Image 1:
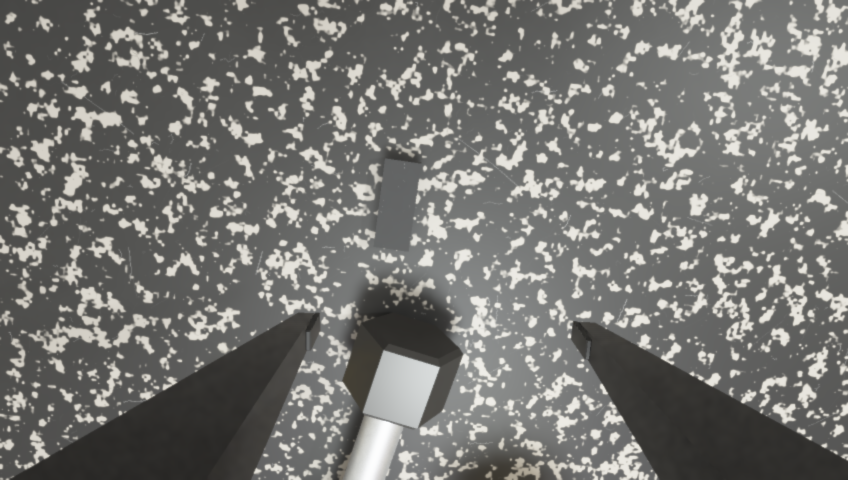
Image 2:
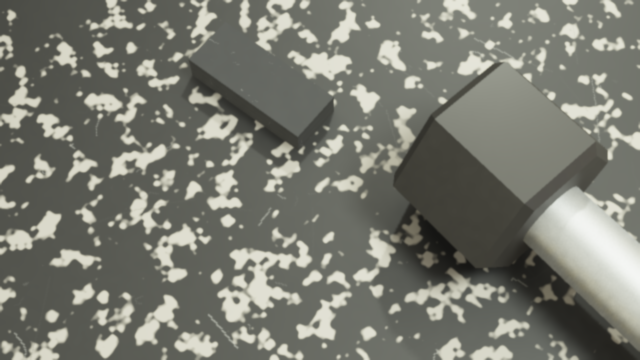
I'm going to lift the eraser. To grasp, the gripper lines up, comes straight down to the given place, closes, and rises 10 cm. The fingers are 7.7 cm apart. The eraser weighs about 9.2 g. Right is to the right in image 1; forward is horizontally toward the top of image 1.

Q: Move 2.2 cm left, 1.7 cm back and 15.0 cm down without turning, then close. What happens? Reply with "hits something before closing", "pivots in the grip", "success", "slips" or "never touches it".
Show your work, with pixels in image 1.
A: Open fingertips: (329, 255) and (462, 260)
Their height above the table: 0.9 cm
Way in: clear.
Between the pads: nothing. They close 0.1 cm to the side of it.
Answer: never touches it
